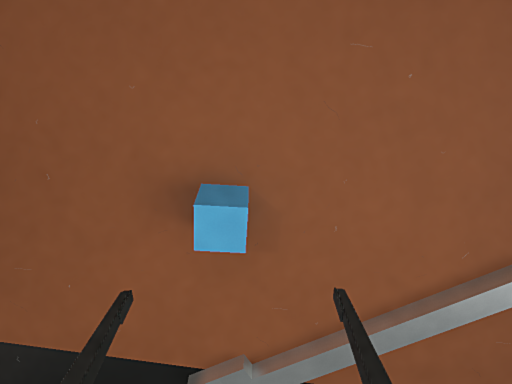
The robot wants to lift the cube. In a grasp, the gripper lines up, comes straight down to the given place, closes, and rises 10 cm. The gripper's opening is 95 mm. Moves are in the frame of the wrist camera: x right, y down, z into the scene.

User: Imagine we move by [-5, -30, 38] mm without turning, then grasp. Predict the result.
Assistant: The fingers miss it, and close on air.

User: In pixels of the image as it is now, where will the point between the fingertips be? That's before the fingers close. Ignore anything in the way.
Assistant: [229, 223]

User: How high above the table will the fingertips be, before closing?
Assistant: 35 mm

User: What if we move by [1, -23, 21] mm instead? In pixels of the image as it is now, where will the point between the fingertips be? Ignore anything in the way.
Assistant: [237, 238]

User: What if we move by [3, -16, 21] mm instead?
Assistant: [241, 251]
